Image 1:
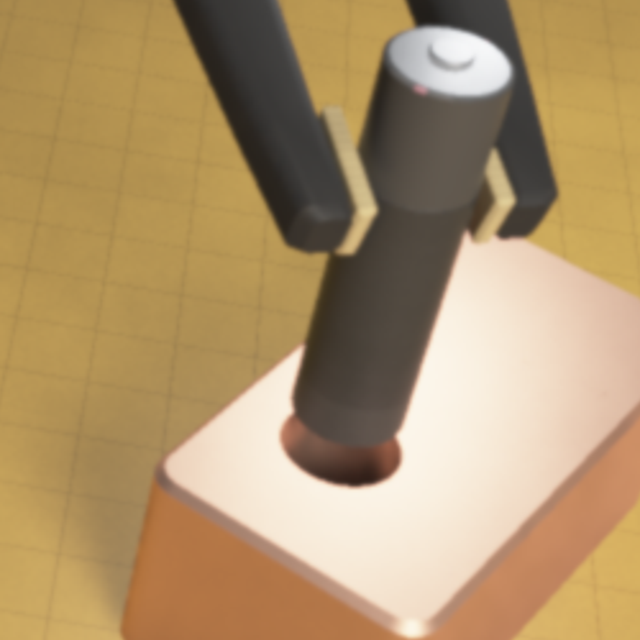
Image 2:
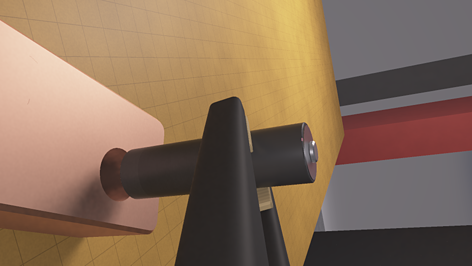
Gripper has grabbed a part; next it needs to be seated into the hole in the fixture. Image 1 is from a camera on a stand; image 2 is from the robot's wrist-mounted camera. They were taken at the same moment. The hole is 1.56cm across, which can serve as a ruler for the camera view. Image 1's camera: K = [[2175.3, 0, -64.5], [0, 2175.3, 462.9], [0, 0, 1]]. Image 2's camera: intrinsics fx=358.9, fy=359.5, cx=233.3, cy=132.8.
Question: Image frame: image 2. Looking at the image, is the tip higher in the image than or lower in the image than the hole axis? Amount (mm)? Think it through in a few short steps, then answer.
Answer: Tip at (135, 174), hole at (119, 174)
Gap along the axis ≈ 5.8 mm
Pushed straight in, it lands at (119, 176)
Its miss has a component of 1.7 px down in the image
Scale that way ≈ 3.45 px/mm
Offset = 1.7 / 3.45 = 0.5 mm
So: Lower, 0.5 mm
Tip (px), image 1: (347, 409)
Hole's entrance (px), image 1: (341, 445)
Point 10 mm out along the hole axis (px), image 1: (358, 384)
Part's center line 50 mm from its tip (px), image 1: (449, 61)
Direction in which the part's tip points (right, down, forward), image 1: [-0.09, 0.73, 0.68]
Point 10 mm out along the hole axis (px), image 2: (147, 170)
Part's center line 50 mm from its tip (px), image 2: (310, 152)
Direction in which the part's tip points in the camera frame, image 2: [-0.92, 0.14, 0.37]
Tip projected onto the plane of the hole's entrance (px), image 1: (336, 444)
